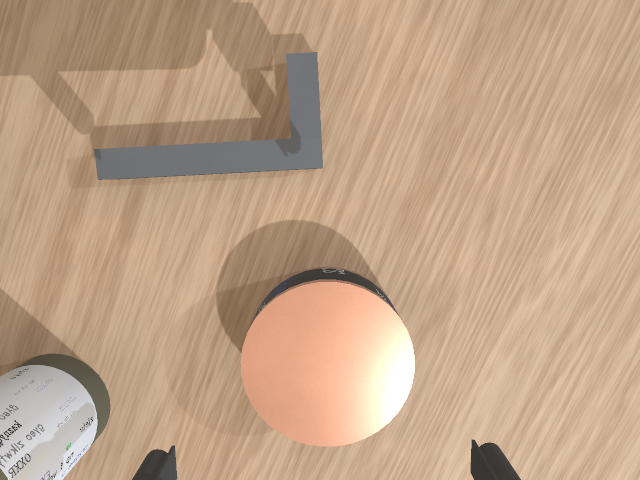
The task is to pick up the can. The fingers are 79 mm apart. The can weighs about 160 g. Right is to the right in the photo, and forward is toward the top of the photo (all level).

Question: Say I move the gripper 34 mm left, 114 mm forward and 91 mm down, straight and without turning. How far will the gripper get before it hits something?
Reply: All the way

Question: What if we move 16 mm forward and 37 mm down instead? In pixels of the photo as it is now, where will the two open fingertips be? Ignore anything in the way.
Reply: (208, 350) and (435, 345)
